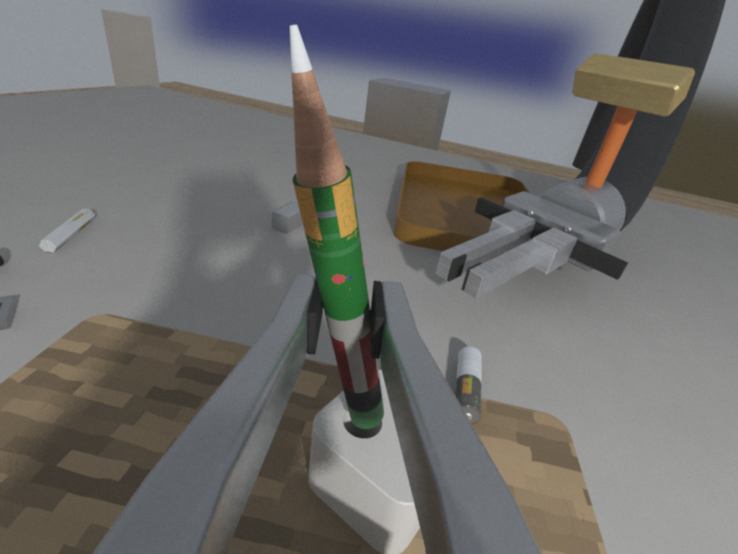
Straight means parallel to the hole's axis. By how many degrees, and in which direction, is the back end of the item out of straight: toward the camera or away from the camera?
9.9°, toward the camera
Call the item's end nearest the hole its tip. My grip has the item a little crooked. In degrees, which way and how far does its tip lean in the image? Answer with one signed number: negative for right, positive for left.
-11.7°
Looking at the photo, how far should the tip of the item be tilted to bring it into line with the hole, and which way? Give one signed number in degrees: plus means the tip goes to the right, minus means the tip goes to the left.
-11.7°
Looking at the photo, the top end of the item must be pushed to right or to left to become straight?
right
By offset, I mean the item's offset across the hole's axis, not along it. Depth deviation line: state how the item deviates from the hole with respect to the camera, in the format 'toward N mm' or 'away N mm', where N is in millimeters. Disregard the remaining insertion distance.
toward 2.2 mm
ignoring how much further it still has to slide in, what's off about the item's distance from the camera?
it's too close
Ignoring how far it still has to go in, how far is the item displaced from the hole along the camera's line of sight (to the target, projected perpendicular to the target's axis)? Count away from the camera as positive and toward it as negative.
-2.2 mm
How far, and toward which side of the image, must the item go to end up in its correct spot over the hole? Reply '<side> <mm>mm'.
left 1.2mm
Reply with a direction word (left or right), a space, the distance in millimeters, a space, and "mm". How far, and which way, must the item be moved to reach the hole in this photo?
left 1.2 mm
